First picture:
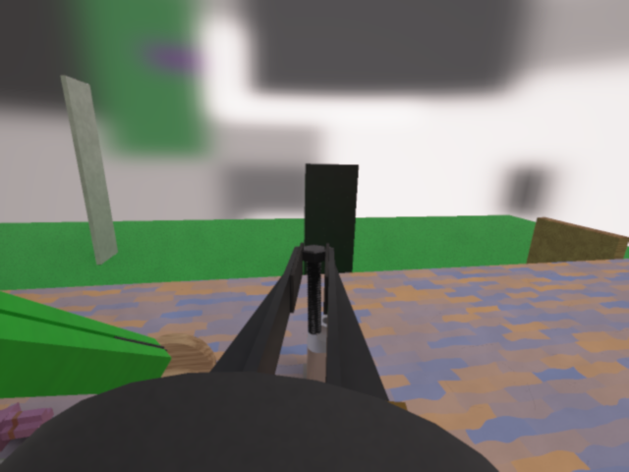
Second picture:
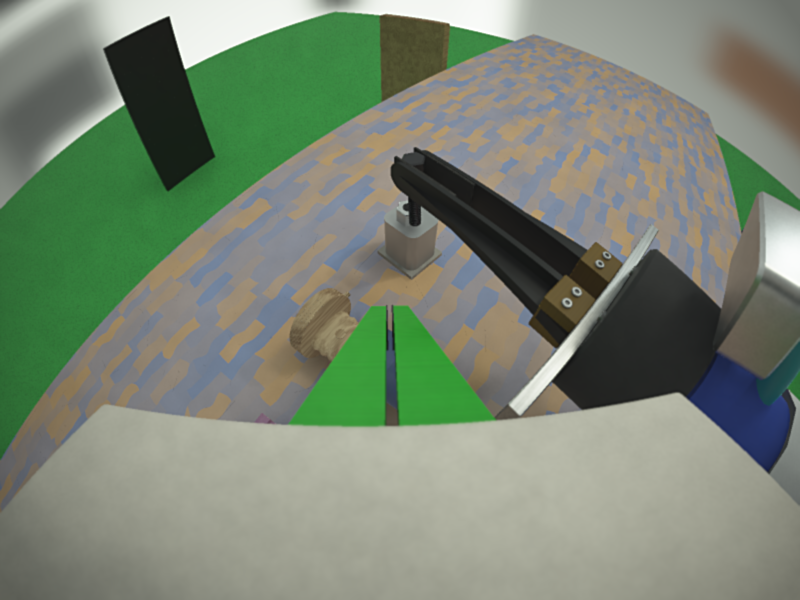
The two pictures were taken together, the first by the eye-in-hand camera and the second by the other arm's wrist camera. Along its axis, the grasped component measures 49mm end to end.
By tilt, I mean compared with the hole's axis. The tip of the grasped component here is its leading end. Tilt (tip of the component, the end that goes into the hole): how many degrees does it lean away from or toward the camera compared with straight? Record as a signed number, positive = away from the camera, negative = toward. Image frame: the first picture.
-2.6°

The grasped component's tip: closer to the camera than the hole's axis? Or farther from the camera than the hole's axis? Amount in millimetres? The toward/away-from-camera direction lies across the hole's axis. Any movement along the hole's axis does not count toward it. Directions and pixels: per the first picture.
14.7 mm closer

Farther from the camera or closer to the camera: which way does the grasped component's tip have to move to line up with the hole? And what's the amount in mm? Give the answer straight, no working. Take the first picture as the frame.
14.7 mm farther

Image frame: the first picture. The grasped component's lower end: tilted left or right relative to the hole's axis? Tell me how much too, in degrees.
2.0° right

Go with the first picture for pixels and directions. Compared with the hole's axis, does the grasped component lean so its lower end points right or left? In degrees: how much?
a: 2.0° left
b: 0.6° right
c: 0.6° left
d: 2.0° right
d
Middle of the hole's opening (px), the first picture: (329, 320)
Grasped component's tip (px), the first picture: (314, 331)
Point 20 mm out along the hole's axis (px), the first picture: (330, 291)
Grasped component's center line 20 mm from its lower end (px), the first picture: (314, 299)
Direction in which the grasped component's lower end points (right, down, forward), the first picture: [0.01, 0.97, 0.23]
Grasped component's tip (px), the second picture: (415, 222)
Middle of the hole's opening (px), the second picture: (408, 207)
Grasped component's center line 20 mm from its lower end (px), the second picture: (414, 198)
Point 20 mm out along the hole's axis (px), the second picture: (409, 184)
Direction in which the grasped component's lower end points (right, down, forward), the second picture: [0.05, 0.55, 0.83]
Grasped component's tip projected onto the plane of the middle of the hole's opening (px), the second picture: (414, 224)
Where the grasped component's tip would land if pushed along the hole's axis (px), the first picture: (314, 334)
